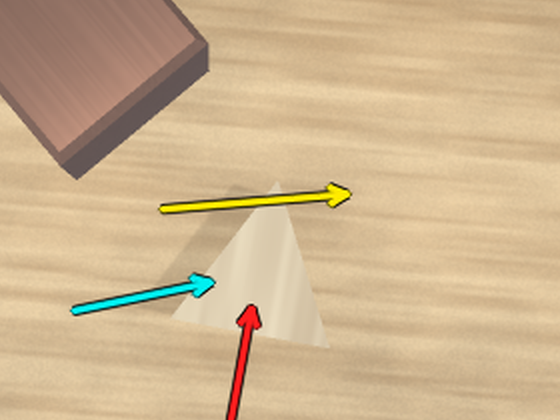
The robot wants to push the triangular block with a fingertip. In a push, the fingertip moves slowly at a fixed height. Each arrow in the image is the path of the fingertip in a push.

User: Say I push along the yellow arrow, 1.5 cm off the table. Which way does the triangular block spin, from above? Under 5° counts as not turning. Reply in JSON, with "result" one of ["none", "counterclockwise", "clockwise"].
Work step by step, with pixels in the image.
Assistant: The push goes from [162, 209] to [346, 194].
In the image, it goes mostly right.
The center of mass is at [256, 283].
The push's line passes above the center of mass.
Pushing right, above the center of mass, turns it clockwise.
Answer: {"result": "clockwise"}
